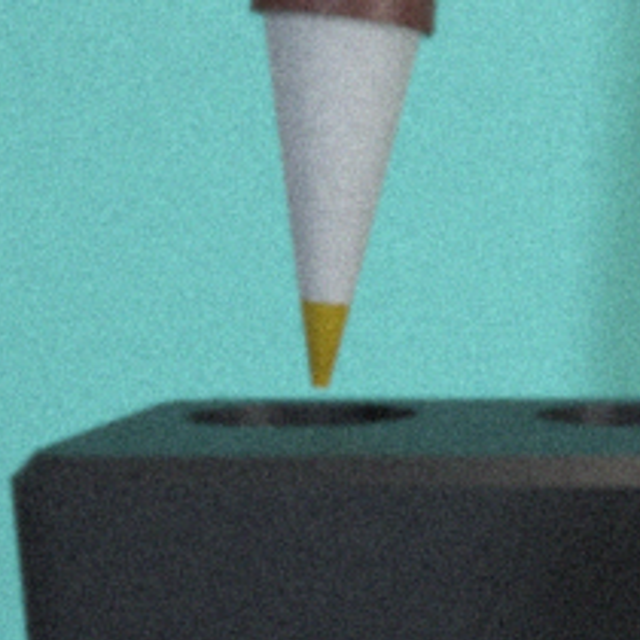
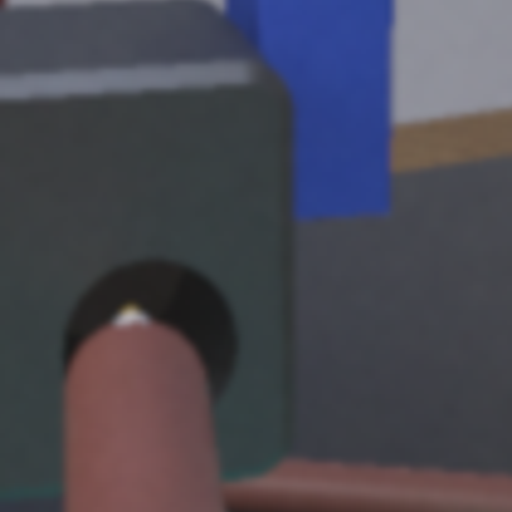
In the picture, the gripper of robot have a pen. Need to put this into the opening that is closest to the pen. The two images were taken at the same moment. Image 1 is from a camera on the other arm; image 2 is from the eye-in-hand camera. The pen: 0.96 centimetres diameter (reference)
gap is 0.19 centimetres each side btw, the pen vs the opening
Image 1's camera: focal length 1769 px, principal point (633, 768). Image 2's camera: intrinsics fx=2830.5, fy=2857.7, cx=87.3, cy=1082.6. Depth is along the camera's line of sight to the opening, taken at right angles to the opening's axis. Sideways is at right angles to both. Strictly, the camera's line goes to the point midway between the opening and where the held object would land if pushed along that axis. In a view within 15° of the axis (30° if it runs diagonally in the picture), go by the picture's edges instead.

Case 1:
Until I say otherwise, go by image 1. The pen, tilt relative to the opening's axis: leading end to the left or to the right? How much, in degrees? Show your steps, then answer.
Leading end at (320, 387)
10 mm back along its center line: (331, 199)
If it were straight, that would be at (310, 198)
The difference has a component of 21.3 px to the right
At about 18.83 px/mm, that's 21.3 / 18.83 = 1.1 mm
Its rear end leans asin(1.1 / 10) = 6° that way, so its leading end points to the left
Final answer: Left, 6°

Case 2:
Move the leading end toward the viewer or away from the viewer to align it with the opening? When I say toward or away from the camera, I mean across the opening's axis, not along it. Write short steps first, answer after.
Image 1: leading end at (320, 387), opening at (302, 414)
Image 2: leading end at (130, 315), opening at (150, 349)
Let g be the gap along the axis, d the offset away from image 1's camera, and s the offset to the right in image 1
s ≈ 1.1 mm
In image 1 it looks 1.4 mm out along the axis: 1.0 g + 0.1 d = 1.4
In image 2 it looks -2.9 mm out along the axis: 0.31 g + 0.92 d - 0.24 s = -2.9
Solving: g = 1.7 mm, d = -3.5 mm
Final answer: Away

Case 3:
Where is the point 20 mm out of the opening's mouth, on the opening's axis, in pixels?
(282, 40)

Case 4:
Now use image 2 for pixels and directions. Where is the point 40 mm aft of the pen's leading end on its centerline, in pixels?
(144, 493)

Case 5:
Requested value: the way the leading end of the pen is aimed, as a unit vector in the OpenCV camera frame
[-0.01, -0.51, 0.86]

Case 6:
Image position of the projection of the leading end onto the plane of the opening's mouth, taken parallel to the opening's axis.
(127, 308)

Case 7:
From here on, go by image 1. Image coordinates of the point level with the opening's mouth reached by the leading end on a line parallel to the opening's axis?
(321, 420)

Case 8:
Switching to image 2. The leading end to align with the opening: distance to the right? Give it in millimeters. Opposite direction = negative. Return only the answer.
+0.2
